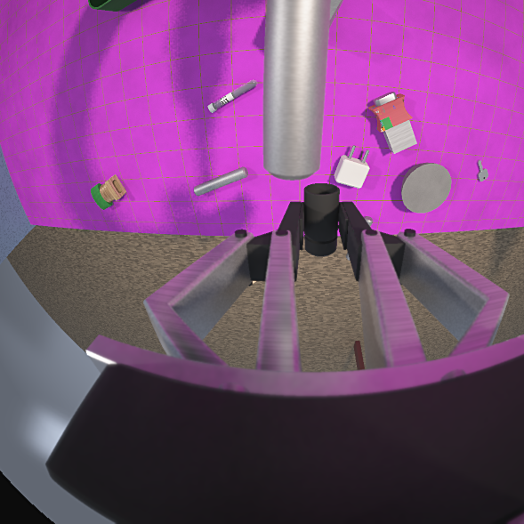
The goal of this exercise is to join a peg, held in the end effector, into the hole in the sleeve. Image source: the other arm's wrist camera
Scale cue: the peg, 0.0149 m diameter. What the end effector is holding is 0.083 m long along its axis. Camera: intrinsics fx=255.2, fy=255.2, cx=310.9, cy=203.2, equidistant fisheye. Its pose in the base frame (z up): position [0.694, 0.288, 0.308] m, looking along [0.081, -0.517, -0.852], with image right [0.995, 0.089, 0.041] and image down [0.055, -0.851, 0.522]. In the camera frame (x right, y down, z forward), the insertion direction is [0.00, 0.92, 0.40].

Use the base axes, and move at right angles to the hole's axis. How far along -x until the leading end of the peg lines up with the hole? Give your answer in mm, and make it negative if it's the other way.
-14.0
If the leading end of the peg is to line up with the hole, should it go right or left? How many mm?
Right, 10.7 mm
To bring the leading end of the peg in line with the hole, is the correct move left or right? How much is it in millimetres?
Right, 10.7 mm
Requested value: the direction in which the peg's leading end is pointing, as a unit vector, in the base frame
[0.03, -1.00, 0.06]
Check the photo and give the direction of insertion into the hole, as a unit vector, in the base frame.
[0.08, -0.99, 0.14]
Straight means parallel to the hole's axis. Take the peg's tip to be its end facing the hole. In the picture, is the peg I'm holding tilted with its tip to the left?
Yes
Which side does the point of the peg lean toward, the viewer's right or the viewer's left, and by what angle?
The viewer's left, 3°
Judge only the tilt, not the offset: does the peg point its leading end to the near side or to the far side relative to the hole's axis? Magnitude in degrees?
Far side, 5°
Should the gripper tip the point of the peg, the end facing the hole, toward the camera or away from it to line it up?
Toward the camera
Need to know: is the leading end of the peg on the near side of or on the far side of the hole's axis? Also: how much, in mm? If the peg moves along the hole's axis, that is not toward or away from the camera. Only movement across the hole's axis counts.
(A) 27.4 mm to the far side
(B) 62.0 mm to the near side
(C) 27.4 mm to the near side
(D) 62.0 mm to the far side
B
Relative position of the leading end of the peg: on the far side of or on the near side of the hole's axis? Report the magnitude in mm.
Near side, 62.0 mm
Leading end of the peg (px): [291, 172]
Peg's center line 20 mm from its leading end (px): [293, 96]
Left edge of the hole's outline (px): [306, 188]
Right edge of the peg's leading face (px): [311, 173]
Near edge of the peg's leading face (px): [289, 180]
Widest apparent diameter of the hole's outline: 31 px
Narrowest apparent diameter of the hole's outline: 11 px
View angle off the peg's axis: 69°
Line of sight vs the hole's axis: 70°
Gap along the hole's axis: 27.1 mm
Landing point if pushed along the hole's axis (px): [294, 257]
